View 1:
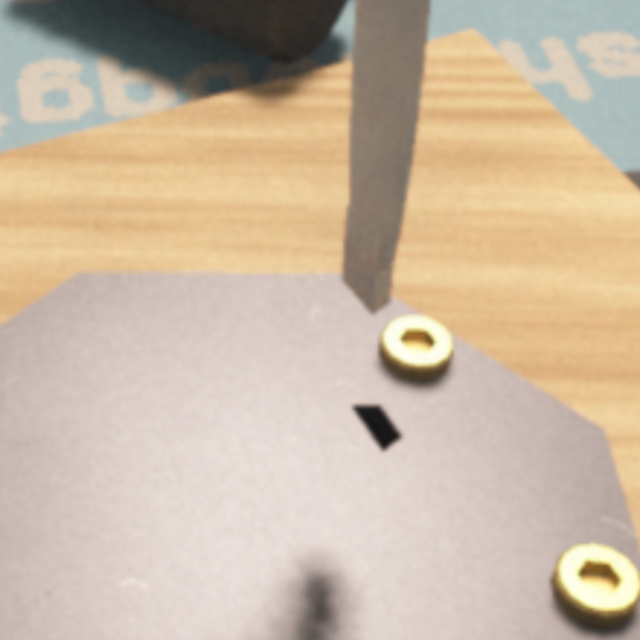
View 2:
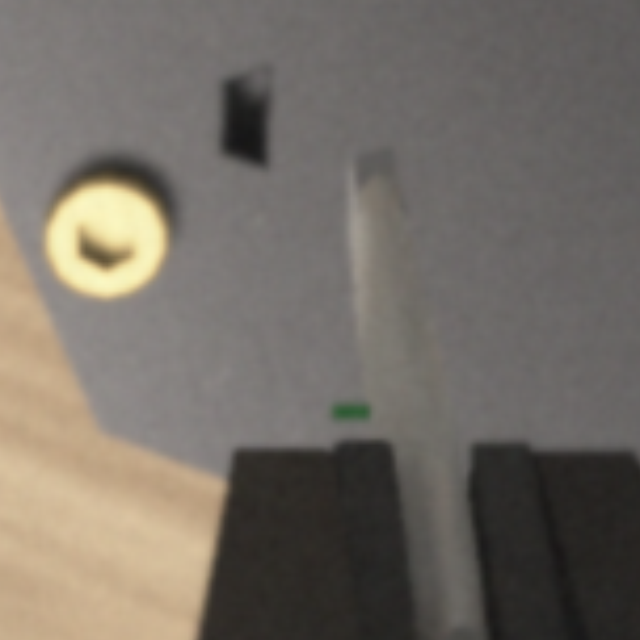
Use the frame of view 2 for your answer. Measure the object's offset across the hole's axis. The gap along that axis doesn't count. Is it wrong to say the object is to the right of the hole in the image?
No
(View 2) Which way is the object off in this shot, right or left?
It's off to the right.
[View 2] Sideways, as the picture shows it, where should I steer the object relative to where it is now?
Further left
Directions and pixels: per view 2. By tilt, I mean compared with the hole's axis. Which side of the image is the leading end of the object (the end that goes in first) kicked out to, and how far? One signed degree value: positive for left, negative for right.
-2°
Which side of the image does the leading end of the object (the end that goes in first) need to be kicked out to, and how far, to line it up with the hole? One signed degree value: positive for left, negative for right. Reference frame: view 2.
2°
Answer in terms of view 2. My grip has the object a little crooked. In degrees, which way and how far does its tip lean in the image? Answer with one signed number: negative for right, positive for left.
-2°
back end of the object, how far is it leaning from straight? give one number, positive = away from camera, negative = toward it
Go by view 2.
+7°
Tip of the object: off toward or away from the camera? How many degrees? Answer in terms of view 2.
Toward, 7°
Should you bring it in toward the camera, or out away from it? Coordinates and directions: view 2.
Out away from it
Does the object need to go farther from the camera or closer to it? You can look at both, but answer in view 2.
Farther from the camera, by 0.8 mm.
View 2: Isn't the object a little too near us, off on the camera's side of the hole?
Yes
